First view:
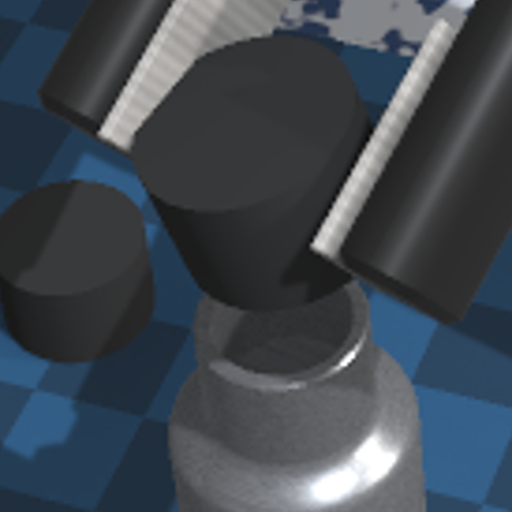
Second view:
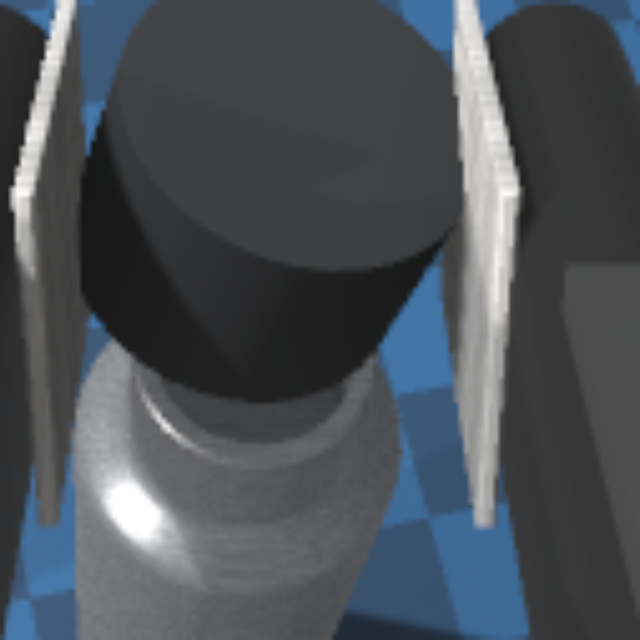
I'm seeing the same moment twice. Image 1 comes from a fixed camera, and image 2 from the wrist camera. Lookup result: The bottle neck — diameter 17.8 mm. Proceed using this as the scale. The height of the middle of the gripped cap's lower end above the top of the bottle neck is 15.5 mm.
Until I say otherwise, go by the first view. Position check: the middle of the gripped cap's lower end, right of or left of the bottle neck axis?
Right

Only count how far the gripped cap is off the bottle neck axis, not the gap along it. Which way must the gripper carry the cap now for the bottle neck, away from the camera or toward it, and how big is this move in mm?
Away from the camera, 1.4 mm.

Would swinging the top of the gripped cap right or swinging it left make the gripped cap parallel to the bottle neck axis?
Right

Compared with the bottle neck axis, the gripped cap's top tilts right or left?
Left
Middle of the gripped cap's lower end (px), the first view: [293, 223]
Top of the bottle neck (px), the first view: [281, 318]
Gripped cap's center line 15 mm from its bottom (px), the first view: [243, 122]
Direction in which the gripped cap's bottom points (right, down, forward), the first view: [0.22, 0.70, 0.68]
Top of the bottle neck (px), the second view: [255, 348]
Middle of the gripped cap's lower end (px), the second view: [234, 254]
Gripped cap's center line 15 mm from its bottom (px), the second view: [302, 113]
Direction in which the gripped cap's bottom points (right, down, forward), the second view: [-0.28, 0.58, 0.77]
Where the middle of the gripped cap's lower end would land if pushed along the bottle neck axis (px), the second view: [219, 351]
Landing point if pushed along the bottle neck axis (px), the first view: [304, 326]

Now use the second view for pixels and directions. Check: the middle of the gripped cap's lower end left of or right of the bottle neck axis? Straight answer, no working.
Left

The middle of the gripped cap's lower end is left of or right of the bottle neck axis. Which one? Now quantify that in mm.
Left, 2.5 mm
